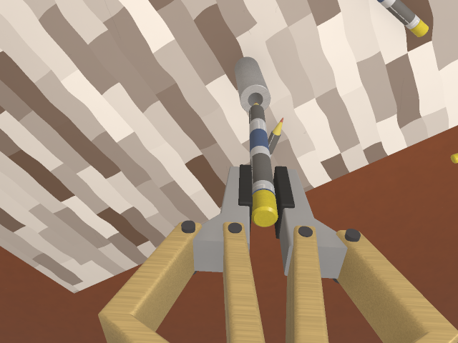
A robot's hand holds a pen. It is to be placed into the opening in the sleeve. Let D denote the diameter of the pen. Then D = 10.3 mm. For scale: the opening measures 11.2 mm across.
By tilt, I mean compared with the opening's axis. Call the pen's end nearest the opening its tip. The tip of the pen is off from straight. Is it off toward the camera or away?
away
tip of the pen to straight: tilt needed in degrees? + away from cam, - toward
-5°
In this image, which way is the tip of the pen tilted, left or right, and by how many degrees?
Right, 4 degrees
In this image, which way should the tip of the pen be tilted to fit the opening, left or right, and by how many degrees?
Left, 4 degrees
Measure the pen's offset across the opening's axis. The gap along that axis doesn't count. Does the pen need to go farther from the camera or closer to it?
Closer to the camera, by 1.3 mm.
